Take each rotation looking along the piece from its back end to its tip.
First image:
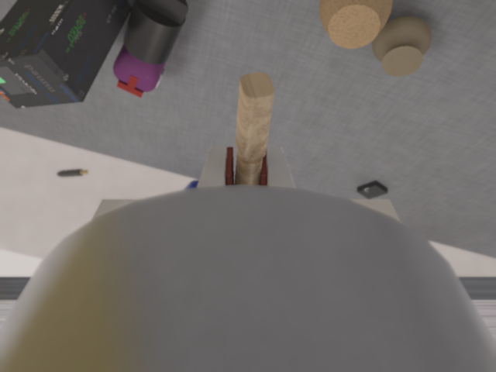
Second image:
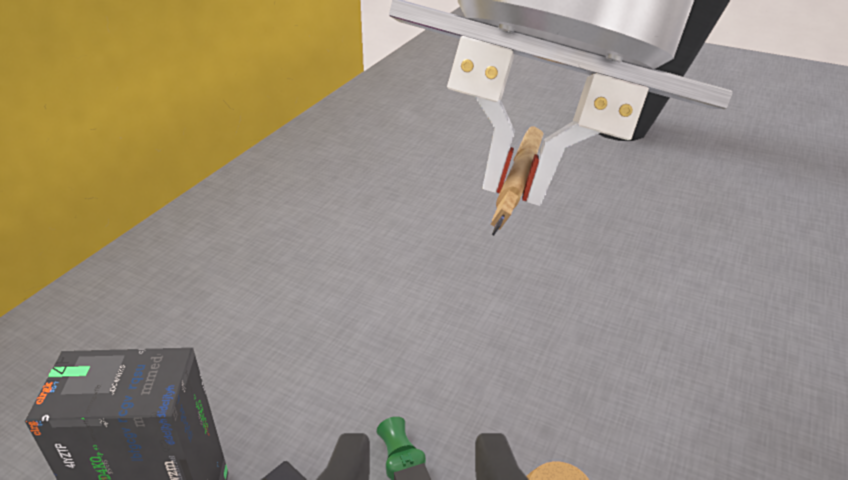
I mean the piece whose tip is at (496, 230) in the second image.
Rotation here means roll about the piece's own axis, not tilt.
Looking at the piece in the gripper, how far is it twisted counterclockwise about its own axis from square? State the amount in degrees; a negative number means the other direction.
+15
